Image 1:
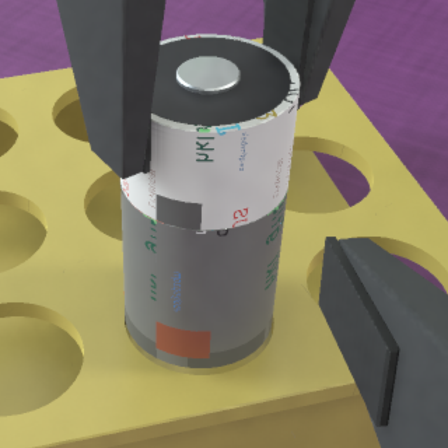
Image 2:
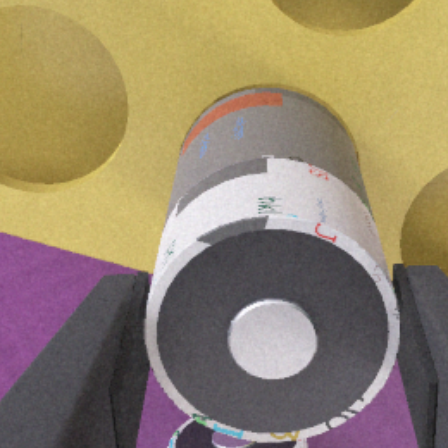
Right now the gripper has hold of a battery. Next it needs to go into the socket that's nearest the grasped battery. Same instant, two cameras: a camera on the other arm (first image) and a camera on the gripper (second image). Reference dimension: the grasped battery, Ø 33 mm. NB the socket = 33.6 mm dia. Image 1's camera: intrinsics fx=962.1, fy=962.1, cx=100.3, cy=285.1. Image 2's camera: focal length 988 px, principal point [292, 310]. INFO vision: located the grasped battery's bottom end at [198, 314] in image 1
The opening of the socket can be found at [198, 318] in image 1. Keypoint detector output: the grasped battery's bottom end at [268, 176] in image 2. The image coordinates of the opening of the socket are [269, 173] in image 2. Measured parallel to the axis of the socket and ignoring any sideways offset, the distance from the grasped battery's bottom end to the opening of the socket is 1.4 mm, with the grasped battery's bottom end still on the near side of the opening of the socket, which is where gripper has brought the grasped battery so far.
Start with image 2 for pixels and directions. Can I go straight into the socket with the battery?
Yes. It's lined up and straight, so push it straight in.
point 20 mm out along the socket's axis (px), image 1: [201, 252]
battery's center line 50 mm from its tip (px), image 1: [205, 129]
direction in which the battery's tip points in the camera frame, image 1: [0.04, 0.72, 0.69]
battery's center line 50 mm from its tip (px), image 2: [271, 298]
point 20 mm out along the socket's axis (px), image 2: [270, 214]
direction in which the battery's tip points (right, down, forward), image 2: [-0.03, -0.46, 0.89]
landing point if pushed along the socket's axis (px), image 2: [268, 173]
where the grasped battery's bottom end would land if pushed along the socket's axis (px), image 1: [198, 319]
